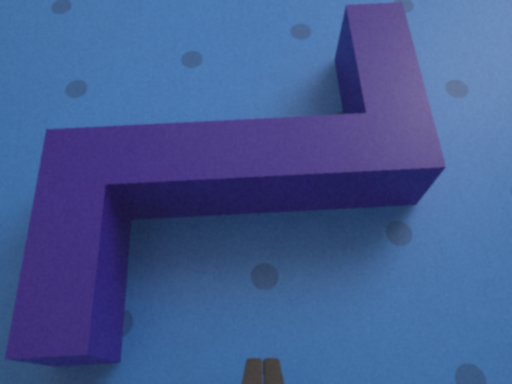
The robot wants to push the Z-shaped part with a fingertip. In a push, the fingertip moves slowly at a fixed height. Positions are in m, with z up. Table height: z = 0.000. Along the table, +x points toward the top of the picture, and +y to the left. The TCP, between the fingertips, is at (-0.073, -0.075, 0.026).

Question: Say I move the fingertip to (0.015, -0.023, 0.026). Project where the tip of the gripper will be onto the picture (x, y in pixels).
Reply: (116, 110)

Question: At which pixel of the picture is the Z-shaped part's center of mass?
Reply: (242, 169)

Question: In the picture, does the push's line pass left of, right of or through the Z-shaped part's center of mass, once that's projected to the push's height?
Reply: Left of it

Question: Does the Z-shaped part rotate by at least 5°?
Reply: Yes.
